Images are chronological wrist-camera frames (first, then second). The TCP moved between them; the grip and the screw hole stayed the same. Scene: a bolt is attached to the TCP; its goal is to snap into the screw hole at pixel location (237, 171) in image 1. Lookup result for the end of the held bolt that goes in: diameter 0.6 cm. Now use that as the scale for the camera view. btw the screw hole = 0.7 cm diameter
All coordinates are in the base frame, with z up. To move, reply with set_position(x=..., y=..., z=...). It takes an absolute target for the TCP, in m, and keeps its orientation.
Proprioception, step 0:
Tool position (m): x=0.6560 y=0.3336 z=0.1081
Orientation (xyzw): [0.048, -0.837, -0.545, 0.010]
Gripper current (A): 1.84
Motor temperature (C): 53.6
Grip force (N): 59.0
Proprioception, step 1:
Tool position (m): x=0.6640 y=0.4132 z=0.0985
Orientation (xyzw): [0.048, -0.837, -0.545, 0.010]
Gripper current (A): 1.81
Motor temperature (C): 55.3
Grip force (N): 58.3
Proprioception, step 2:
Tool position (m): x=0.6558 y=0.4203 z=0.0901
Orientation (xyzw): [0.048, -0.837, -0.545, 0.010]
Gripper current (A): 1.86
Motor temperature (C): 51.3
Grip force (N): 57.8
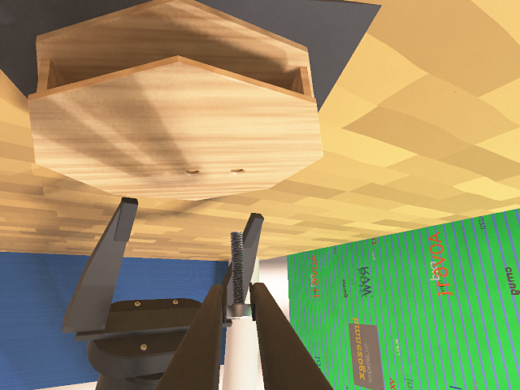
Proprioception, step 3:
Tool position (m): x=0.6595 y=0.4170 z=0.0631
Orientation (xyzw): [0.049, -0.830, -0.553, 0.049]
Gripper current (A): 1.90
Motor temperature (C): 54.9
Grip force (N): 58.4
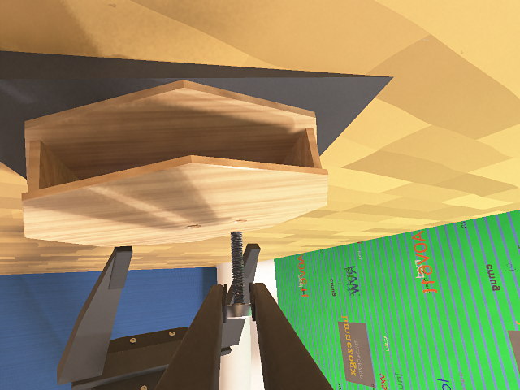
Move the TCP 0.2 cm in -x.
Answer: set_position(x=0.6575, y=0.4170, z=0.0631)
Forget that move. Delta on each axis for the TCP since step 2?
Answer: x=0.0037 y=-0.0033 z=-0.0270
